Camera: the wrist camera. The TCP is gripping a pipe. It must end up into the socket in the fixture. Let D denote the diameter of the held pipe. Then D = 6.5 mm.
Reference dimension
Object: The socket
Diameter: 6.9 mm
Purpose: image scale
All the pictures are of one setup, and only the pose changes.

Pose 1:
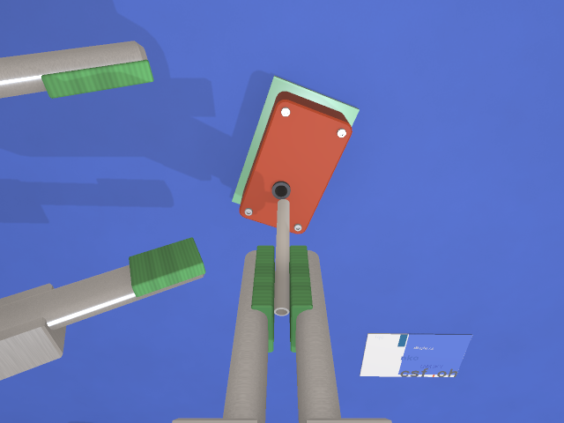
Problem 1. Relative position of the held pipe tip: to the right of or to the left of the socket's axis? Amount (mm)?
right, 1.3 mm
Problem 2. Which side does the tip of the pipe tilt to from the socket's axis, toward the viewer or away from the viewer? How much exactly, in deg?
toward, 15 degrees
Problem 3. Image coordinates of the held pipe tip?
(283, 203)
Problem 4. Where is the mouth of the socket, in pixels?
(281, 191)

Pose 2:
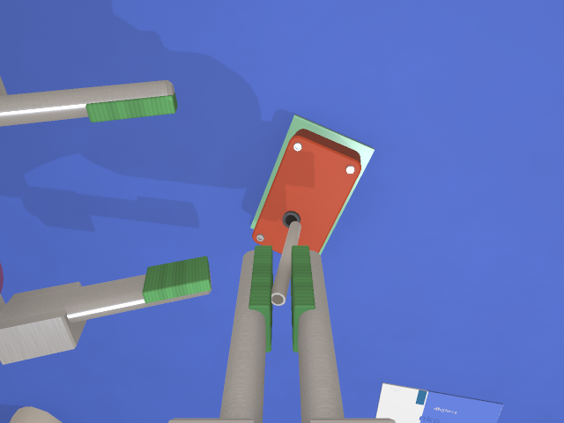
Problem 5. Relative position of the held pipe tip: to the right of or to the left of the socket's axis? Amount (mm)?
right, 3.6 mm
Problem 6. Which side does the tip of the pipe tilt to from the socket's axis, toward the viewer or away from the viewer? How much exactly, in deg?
toward, 1 degree
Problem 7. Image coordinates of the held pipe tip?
(295, 226)
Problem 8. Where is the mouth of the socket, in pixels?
(291, 220)

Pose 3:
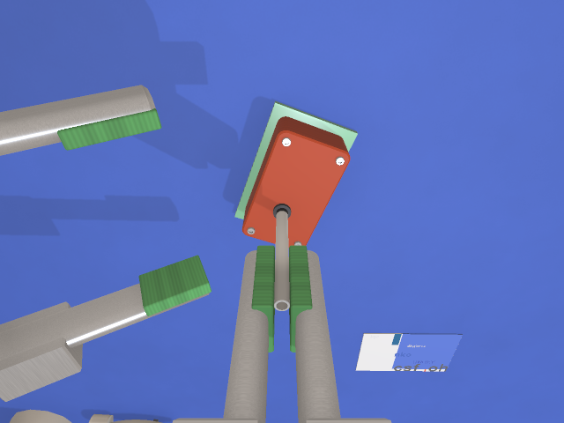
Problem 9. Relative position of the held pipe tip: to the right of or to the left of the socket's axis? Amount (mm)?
0.0 mm
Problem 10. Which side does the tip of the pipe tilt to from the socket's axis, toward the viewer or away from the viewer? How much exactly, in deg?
0 degrees
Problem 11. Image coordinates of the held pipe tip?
(282, 215)
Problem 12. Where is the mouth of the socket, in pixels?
(282, 212)

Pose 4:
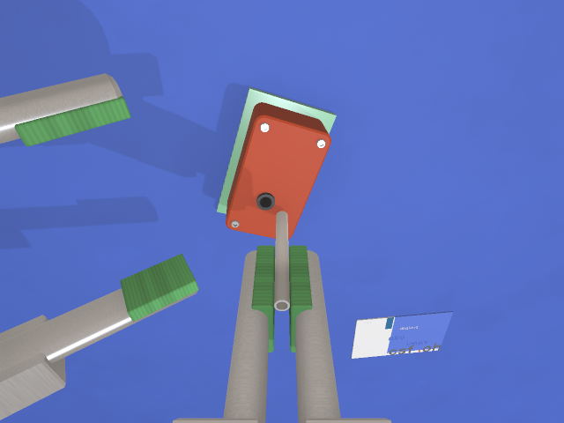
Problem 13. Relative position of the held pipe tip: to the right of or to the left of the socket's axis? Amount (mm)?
right, 8.0 mm
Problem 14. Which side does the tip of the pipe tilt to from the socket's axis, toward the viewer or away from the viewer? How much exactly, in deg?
away, 1 degree
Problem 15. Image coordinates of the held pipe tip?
(282, 215)
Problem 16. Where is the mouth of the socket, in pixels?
(265, 202)

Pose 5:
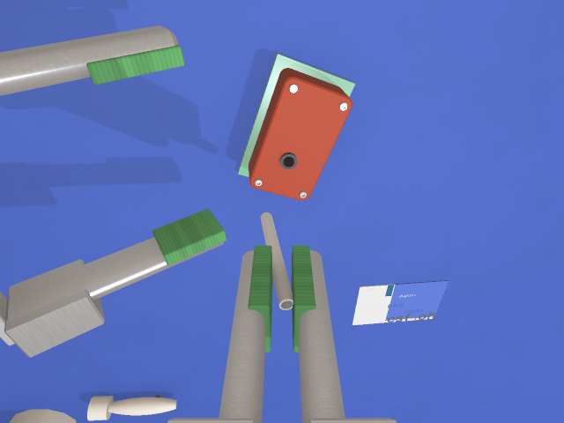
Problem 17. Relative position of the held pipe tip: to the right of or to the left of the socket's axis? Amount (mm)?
left, 19.0 mm
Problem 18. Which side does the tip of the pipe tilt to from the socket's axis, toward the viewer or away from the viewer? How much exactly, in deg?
away, 1 degree
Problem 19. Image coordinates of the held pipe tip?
(266, 217)
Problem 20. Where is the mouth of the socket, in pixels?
(288, 161)

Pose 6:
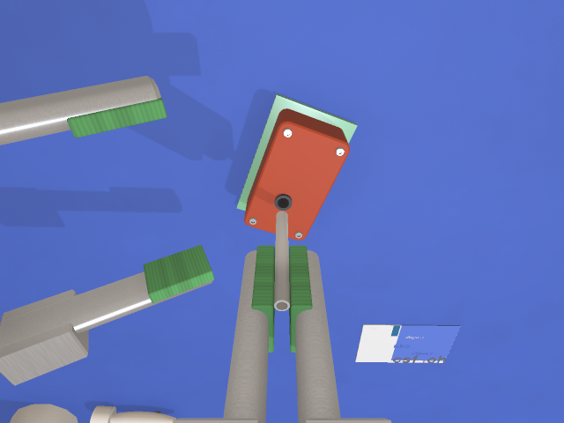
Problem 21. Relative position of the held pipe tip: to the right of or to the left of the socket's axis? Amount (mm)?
left, 0.8 mm
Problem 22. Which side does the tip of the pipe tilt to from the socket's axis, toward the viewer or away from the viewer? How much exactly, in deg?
0 degrees
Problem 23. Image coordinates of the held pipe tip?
(282, 215)
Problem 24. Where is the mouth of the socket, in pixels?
(283, 203)

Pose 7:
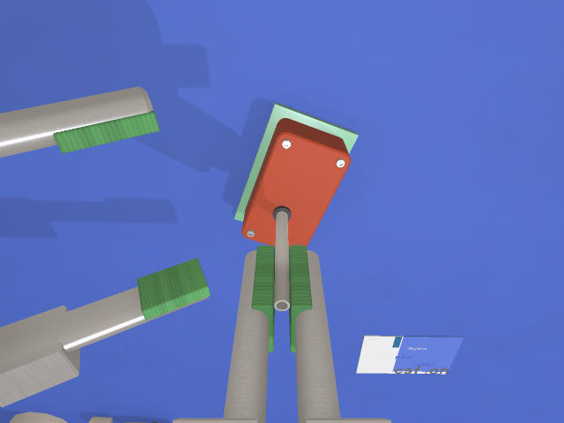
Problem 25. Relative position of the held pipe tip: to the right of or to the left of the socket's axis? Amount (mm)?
0.0 mm
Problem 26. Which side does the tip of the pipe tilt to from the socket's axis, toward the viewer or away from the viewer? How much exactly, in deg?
0 degrees
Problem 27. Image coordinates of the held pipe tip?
(282, 215)
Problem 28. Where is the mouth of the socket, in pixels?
(282, 215)

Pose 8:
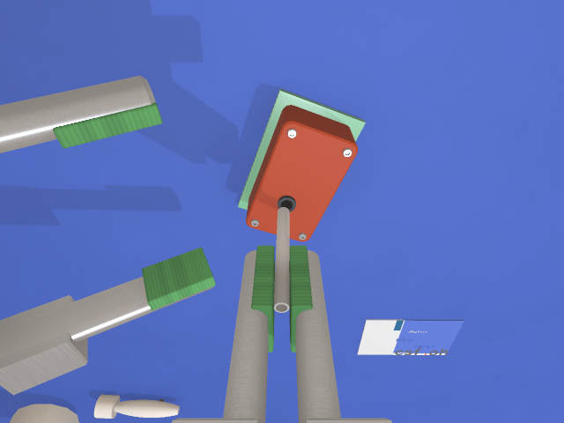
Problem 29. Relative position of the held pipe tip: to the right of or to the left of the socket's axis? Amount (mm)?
left, 1.9 mm
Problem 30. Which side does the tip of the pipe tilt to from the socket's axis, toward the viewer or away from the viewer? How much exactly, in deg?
0 degrees
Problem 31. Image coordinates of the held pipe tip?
(283, 211)
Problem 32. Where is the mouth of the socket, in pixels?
(286, 205)
